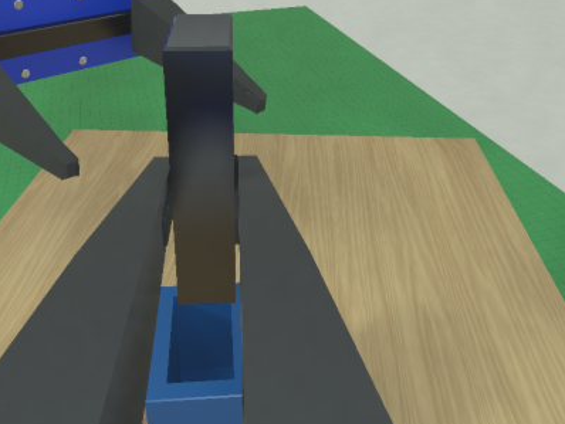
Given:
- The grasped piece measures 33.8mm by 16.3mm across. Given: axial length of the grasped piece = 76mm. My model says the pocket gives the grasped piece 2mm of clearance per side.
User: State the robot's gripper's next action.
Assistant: Shift the grasped piece 3.9 mm left. Then slide it straight in.
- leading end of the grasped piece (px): [209, 268]
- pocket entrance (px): [201, 334]
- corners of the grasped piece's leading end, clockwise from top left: [188, 239], [232, 238], [233, 303], [181, 304]
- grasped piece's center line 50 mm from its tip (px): [203, 120]
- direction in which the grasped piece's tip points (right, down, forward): [0.00, 0.91, 0.41]
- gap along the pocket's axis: 26.8 mm
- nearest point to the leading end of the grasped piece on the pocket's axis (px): [196, 269]
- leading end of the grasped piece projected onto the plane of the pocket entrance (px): [213, 333]
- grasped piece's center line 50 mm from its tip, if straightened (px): [200, 122]
